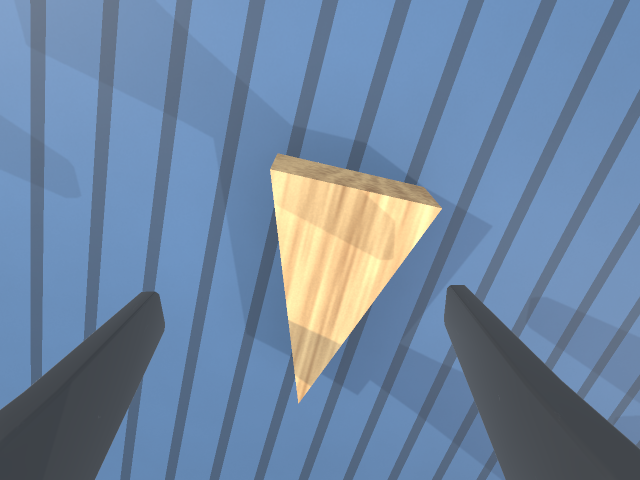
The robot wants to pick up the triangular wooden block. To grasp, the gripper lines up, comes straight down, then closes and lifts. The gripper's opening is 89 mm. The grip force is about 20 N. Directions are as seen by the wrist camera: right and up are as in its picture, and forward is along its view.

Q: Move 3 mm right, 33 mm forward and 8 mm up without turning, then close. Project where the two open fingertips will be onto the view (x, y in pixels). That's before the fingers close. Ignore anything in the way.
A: [202, 274] and [428, 269]

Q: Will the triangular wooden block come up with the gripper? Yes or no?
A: Yes
